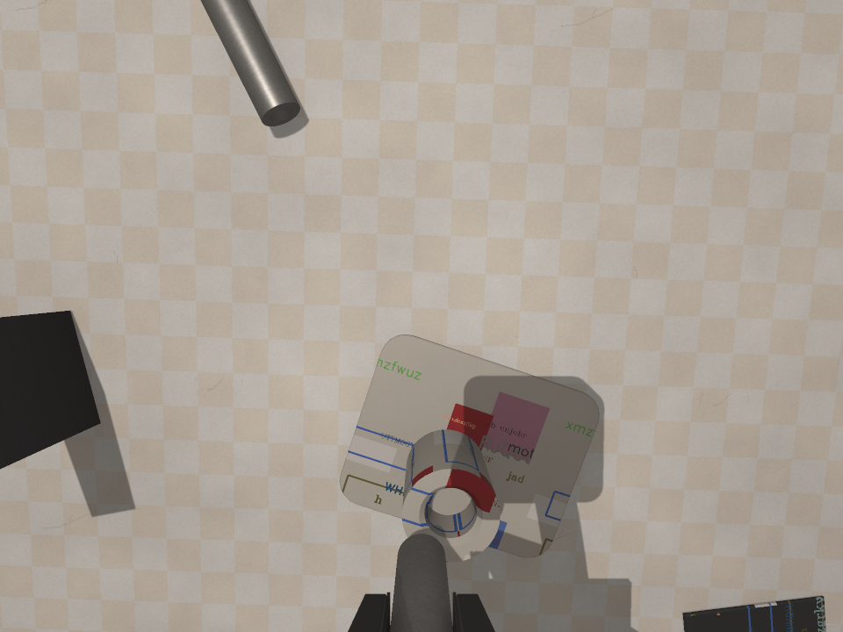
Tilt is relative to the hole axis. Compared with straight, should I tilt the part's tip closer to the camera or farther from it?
Closer to the camera.
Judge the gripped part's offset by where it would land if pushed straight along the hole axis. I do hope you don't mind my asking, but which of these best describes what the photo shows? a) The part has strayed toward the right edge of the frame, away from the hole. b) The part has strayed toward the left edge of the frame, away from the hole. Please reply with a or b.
b
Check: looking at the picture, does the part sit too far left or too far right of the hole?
Too far left
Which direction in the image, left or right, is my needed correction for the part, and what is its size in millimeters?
Right, 9.9 mm
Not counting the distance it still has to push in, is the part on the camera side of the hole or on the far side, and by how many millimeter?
On the far side, 8.5 mm.
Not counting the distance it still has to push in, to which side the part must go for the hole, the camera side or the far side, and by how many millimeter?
To the camera side, 8.5 mm.
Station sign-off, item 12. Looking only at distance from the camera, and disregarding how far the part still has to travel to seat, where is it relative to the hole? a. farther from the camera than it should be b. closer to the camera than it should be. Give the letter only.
a
